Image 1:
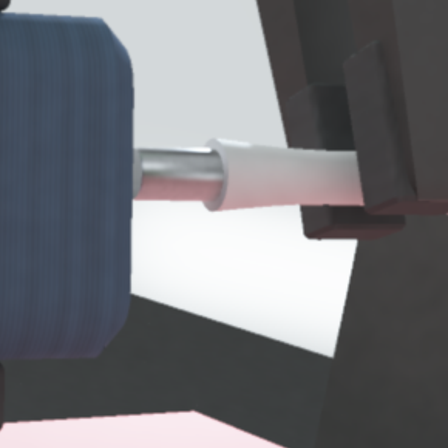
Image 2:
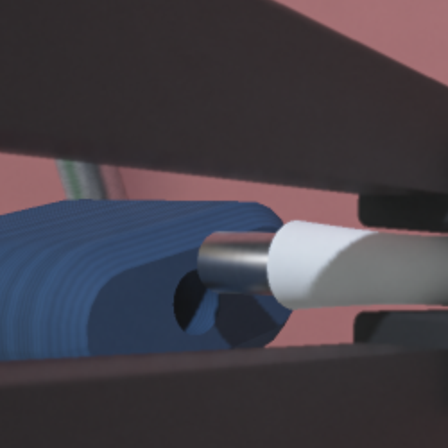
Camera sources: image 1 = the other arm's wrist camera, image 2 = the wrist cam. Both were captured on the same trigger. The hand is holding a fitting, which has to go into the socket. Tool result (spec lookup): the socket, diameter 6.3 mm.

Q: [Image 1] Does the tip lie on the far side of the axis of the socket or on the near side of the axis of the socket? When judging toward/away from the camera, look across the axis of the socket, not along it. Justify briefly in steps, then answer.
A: Image 1: tip at [132, 173], socket at [113, 176]
Image 2: tip at [217, 262], socket at [197, 302]
Let g be the gap along the axis, d the offset away from image 1's camera, and s the offset downward in image 1
s ≈ -0.3 mm
In image 1 it looks 2.0 mm out along the axis: 0.95 g - 0.33 d = 2.0
In image 2 it looks -3.8 mm across the axis (down is positive): -0.95 d - 0.31 s = -3.8
Solving: g = 3.5 mm, d = 4.1 mm
Answer: far side
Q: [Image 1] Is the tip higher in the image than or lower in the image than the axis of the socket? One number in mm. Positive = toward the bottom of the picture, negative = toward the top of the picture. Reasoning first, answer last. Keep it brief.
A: Tip at [132, 173], socket at [113, 176]
Gap along the axis ≈ 3.5 mm
Pushed straight in, it lands at [101, 172]
Its miss has a component of 3.2 px toward the top of the picture
Scale that way ≈ 9.75 px/mm
Offset = 3.2 / 9.75 = 0.3 mm
Answer: -0.3
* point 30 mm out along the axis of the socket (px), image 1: [379, 181]
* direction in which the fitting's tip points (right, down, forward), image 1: [-0.97, -0.02, -0.23]
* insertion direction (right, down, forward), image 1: [-0.97, -0.02, -0.23]
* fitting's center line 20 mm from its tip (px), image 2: [400, 269]
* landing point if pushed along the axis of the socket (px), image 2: [188, 260]
